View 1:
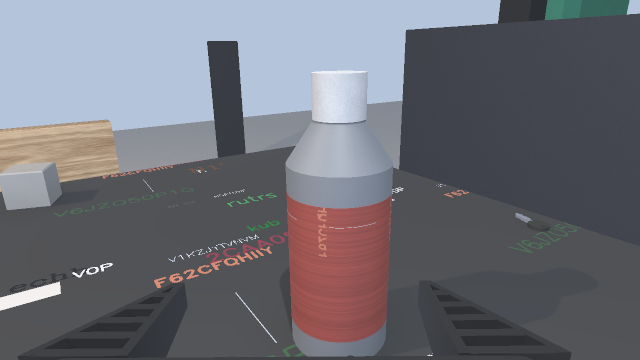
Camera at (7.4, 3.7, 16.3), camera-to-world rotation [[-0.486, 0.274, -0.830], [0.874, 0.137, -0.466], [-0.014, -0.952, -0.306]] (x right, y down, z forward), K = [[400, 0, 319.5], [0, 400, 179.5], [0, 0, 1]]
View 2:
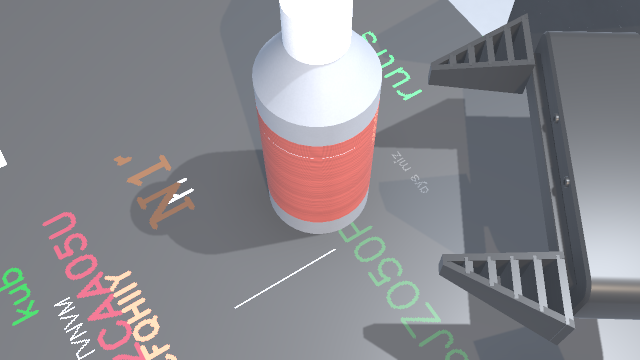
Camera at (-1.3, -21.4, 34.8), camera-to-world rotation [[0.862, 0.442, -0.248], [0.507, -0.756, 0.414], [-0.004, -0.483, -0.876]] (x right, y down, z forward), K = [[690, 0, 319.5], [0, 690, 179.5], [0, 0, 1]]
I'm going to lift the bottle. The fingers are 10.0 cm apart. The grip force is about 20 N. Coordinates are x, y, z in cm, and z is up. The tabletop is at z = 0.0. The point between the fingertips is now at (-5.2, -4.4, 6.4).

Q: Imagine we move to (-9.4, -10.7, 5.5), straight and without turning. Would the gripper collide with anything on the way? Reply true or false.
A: true

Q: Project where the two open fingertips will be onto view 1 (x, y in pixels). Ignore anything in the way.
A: (166, 242) and (333, 240)

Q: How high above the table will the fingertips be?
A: 5.5 cm

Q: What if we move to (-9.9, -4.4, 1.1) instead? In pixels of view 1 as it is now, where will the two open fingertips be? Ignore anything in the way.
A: (260, 332) and (436, 331)

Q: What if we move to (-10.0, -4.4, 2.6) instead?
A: (259, 308) and (438, 307)

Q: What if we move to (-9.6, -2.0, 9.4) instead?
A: (287, 205) and (499, 202)

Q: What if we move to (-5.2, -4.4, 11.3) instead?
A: (171, 187) and (426, 184)

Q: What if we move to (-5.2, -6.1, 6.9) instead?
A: (156, 274) and (379, 272)

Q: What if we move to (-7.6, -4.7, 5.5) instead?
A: (220, 282) and (424, 280)

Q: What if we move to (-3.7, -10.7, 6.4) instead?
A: (65, 274) and (276, 272)

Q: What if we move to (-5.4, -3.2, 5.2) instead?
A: (213, 322) and (445, 321)
